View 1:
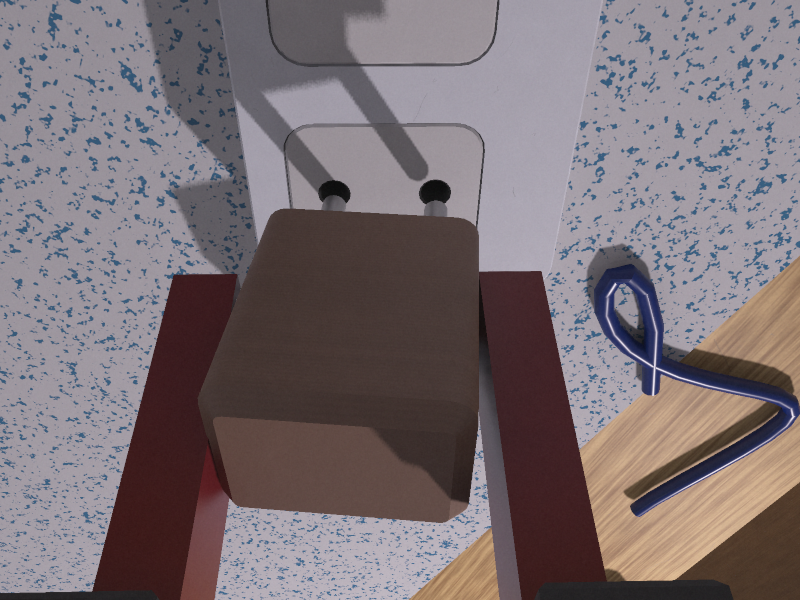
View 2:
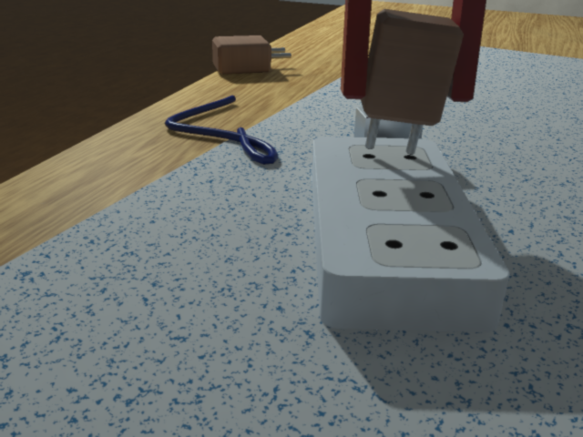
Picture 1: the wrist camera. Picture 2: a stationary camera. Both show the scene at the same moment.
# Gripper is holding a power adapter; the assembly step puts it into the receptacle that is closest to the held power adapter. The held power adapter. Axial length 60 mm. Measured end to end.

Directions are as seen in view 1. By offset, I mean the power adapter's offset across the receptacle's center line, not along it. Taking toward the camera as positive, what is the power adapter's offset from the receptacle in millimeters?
-1 mm
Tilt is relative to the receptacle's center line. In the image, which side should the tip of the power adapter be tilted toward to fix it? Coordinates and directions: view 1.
Left
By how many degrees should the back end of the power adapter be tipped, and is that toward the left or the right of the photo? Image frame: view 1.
6°, toward the right.
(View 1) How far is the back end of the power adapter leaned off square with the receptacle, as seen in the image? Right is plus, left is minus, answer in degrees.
-6°
